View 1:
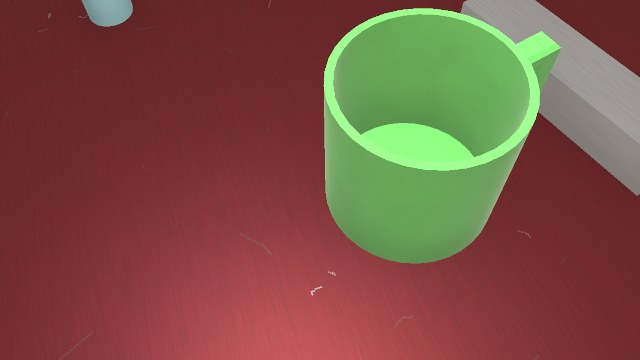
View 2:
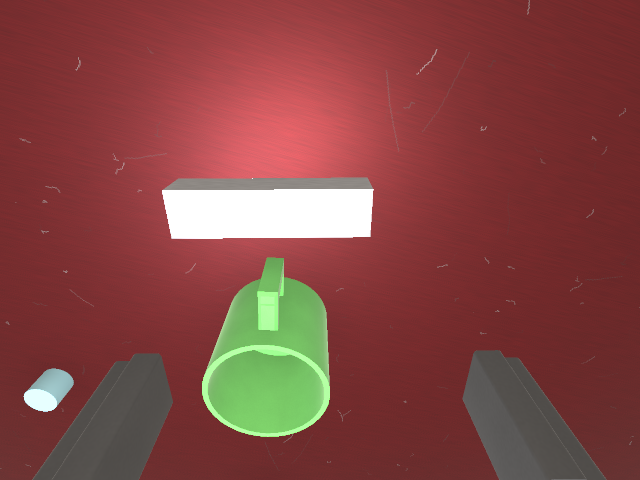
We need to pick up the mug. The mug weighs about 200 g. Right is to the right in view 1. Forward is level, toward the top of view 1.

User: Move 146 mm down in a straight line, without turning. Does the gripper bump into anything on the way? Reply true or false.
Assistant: true
